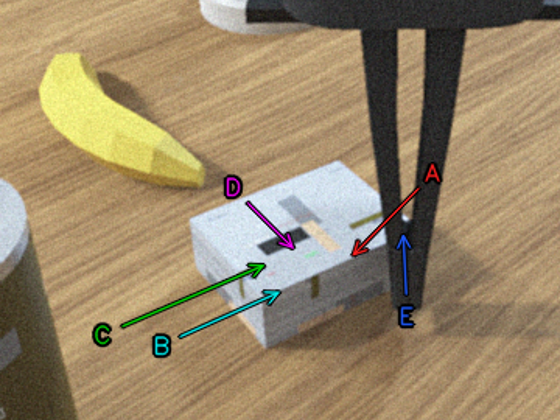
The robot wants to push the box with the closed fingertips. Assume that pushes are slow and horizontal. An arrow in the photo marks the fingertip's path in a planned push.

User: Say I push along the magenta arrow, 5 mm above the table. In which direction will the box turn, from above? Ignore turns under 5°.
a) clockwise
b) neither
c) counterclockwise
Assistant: b
